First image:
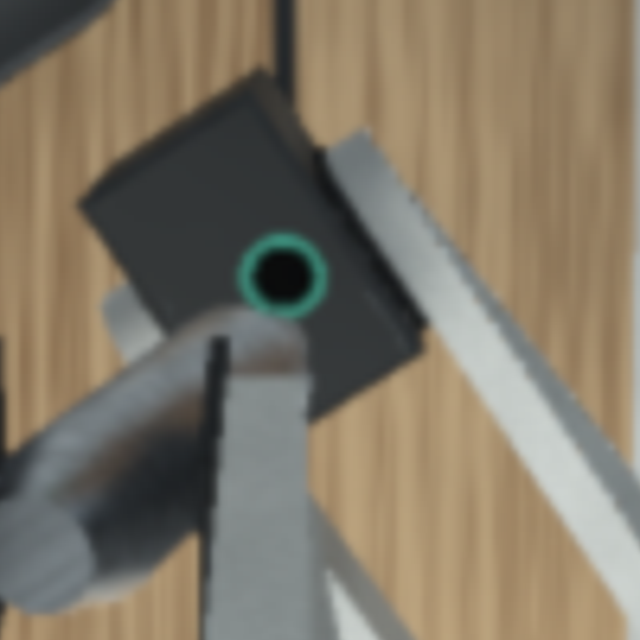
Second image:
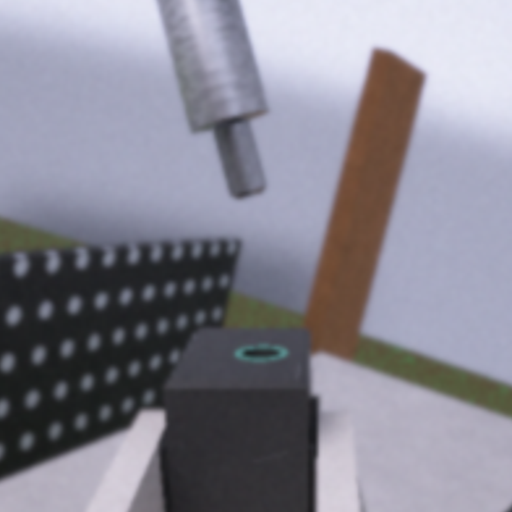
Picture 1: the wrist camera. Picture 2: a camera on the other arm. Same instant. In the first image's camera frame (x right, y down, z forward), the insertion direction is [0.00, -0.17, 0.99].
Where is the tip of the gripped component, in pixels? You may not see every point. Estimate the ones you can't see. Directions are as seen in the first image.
[277, 344]
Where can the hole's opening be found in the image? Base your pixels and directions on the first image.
[283, 277]
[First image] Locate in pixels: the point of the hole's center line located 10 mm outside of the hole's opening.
[280, 295]
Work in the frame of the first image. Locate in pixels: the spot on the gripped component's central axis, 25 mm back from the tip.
[176, 431]
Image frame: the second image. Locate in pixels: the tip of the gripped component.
[250, 196]
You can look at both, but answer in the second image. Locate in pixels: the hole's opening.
[261, 353]
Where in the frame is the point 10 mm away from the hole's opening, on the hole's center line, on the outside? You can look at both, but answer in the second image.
[259, 286]
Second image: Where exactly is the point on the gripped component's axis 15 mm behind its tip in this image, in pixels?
[223, 94]
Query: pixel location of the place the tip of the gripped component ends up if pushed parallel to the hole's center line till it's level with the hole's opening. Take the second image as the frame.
[253, 356]
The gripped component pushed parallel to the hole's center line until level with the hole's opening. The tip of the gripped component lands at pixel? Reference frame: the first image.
[282, 296]
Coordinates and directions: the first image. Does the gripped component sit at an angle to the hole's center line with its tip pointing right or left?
Right
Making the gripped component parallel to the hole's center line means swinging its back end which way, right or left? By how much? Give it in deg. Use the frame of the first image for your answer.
15° right
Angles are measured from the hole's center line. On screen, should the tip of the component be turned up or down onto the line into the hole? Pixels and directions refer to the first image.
down
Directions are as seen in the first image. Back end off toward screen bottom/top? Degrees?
Toward screen bottom, 4°
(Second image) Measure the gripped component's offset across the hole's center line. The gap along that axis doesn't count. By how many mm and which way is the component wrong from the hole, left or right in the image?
1.2 mm left
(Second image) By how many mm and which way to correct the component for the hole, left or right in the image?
1.2 mm right
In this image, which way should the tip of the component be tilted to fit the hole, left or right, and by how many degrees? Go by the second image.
Left, 14 degrees
